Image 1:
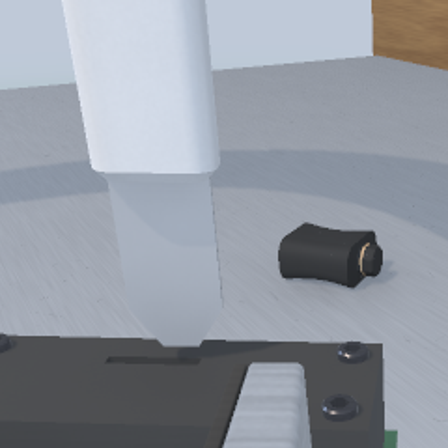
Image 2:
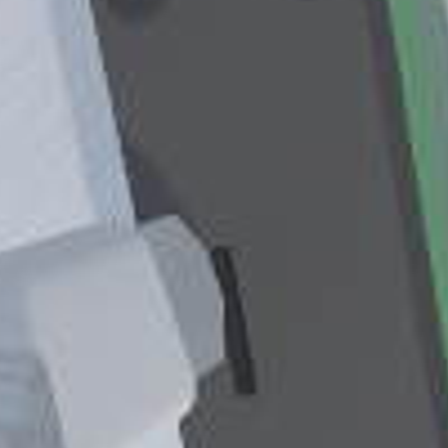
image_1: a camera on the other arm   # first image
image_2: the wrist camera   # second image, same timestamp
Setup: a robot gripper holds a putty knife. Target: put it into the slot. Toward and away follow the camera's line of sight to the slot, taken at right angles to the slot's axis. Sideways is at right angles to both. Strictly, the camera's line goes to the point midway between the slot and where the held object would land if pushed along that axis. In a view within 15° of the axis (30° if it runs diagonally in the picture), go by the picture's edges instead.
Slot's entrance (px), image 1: (153, 360)
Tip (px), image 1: (181, 345)
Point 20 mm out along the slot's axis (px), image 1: (132, 264)
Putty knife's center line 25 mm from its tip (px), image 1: (164, 218)
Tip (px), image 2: (213, 278)
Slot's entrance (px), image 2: (233, 322)
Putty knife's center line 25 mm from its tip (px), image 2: (146, 314)
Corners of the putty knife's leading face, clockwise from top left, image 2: (201, 252), (207, 250), (225, 304), (219, 306)
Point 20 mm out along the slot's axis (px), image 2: (192, 359)
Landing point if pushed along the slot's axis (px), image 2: (219, 273)
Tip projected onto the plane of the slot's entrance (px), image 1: (184, 360)
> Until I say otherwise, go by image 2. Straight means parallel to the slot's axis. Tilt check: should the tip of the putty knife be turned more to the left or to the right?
left
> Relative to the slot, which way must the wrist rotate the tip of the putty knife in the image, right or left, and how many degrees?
Left, 2 degrees
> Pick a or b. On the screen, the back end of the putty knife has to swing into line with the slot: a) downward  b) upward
a
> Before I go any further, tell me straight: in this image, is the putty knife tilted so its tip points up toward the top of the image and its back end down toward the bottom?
No
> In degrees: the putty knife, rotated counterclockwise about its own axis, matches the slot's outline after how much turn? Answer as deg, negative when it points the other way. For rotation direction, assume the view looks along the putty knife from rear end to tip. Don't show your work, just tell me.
-8
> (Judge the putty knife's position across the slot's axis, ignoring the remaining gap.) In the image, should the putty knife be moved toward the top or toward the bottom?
Bottom
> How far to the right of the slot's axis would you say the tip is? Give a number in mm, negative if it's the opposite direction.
-1
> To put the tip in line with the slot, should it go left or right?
Right
